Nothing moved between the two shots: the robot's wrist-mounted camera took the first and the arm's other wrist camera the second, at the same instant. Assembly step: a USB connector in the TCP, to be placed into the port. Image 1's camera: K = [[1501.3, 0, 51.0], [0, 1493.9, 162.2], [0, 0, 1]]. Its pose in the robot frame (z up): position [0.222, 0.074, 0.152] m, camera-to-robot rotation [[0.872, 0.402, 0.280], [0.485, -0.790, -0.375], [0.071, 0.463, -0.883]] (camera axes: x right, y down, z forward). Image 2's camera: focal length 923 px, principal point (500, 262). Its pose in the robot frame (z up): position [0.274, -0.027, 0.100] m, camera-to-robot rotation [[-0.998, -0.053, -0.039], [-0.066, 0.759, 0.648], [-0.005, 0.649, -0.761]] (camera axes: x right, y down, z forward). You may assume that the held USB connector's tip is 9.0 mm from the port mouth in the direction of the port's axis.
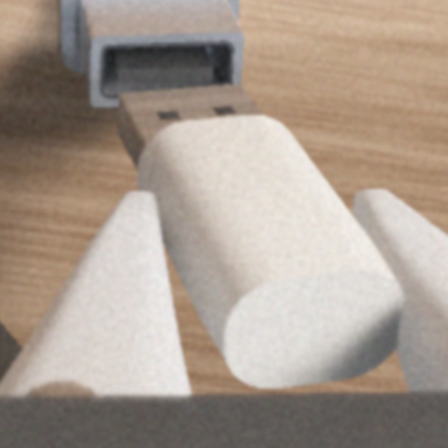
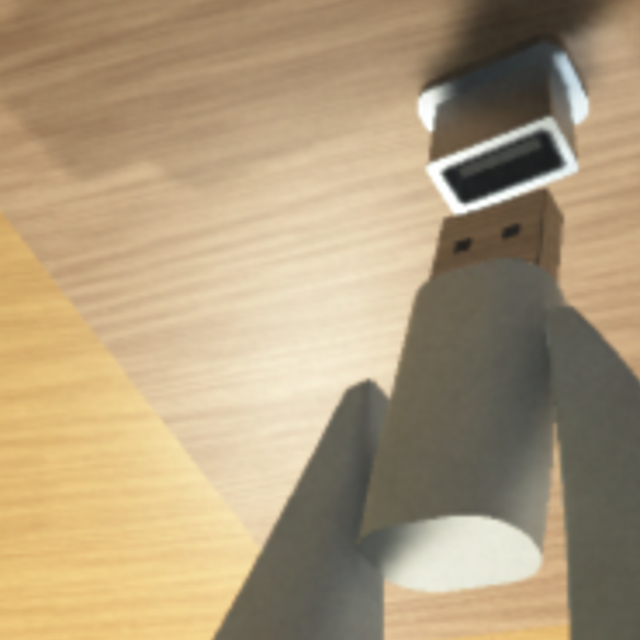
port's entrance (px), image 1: (167, 69)
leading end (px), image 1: (179, 109)
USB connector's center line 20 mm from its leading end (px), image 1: (241, 209)
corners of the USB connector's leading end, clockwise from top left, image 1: (118, 92), (241, 82), (239, 125), (117, 135)
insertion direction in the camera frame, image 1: [-0.07, -0.46, 0.88]
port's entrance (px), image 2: (502, 168)
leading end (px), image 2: (502, 217)
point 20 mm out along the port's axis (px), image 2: (502, 288)
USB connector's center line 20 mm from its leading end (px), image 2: (479, 364)
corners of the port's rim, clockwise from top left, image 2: (441, 171), (545, 129), (564, 165), (462, 204)
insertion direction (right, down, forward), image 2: [0.01, -0.65, 0.76]
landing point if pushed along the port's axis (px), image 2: (503, 167)
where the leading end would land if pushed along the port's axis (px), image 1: (166, 70)
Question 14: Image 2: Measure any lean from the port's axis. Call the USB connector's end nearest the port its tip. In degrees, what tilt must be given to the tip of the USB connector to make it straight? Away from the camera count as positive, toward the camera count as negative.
+3°
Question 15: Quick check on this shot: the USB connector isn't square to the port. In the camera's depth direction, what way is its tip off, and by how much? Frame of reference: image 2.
Toward the camera, 3°
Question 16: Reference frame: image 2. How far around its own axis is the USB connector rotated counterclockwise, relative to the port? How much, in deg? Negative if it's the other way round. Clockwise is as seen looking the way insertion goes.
0
